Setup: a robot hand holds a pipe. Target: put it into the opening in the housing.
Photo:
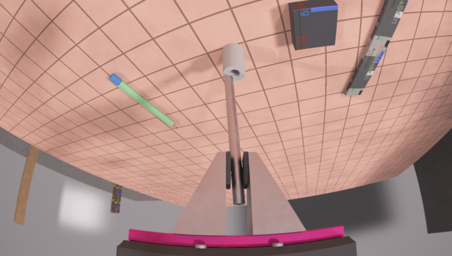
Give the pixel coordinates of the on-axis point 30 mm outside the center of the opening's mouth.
(236, 108)

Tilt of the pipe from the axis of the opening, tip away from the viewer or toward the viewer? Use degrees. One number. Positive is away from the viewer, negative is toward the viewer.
0

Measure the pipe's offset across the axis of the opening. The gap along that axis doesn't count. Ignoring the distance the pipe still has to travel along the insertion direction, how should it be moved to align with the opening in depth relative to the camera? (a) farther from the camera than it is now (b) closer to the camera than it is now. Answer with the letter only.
b

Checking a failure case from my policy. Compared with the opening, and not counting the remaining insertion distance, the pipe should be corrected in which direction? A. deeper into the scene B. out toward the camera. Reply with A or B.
B

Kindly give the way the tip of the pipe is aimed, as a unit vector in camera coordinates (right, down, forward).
[-0.06, -0.87, 0.49]

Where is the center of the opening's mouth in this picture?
(234, 73)

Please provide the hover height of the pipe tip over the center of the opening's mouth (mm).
3

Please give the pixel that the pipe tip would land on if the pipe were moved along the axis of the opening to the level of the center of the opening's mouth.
(228, 75)

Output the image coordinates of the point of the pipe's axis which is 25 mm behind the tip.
(231, 106)

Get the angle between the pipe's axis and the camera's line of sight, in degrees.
48

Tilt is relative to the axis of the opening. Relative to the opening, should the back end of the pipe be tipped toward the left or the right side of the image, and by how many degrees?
Toward the left side, 2 degrees

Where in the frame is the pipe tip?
(228, 78)

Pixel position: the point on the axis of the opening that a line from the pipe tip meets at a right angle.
(234, 76)
